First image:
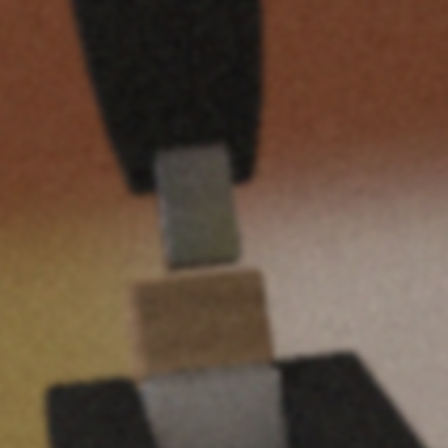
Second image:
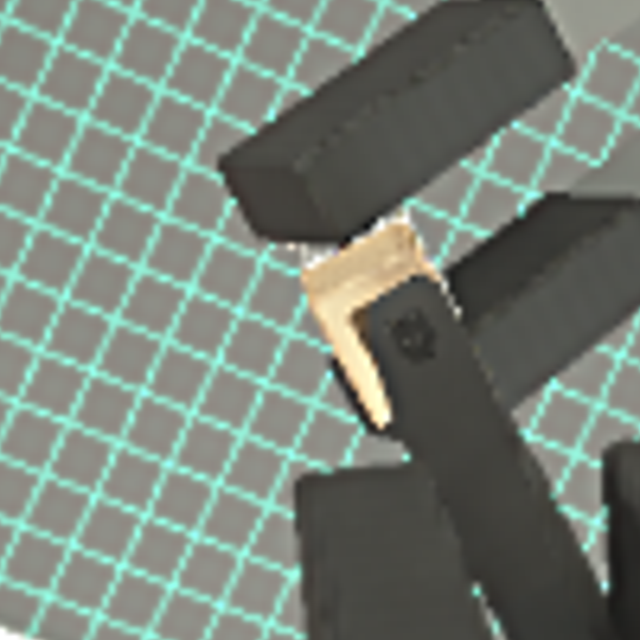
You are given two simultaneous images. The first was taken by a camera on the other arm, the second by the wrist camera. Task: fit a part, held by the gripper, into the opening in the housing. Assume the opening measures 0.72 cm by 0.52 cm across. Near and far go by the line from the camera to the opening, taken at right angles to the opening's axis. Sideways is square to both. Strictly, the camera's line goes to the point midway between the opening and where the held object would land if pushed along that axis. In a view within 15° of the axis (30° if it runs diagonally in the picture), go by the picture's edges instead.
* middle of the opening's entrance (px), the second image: (397, 338)
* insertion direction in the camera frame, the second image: [-0.04, -0.24, 0.97]
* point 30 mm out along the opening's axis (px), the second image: (454, 487)
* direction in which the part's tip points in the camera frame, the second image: [-0.04, -0.24, 0.97]
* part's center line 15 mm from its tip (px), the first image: (179, 97)
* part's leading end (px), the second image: (419, 316)
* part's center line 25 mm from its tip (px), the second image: (469, 434)

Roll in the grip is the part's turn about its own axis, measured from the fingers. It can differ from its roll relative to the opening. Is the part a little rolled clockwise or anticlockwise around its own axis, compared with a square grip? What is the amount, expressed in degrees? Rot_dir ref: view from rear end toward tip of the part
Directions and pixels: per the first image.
23 degrees anticlockwise

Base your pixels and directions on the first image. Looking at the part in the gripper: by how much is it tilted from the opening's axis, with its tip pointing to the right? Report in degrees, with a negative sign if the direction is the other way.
0
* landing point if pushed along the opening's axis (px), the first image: (205, 276)

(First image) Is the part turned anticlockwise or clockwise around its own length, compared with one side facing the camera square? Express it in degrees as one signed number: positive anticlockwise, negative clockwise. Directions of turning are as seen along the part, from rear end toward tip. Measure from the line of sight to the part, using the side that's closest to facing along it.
7
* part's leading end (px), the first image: (203, 265)
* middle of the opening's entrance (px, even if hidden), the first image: (190, 281)
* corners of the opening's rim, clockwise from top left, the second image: (344, 314), (406, 281), (450, 362), (389, 394)
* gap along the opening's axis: 1.0 mm

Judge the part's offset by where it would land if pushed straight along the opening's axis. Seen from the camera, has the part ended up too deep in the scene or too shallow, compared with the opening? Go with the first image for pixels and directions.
Too shallow

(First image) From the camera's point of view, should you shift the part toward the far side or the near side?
The far side
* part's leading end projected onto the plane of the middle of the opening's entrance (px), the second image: (418, 312)

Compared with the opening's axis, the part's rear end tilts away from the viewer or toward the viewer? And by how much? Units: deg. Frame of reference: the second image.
0 degrees

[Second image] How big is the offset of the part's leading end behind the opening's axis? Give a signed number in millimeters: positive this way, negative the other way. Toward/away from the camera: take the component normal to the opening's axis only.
-1.3

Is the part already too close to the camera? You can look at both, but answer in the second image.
Yes
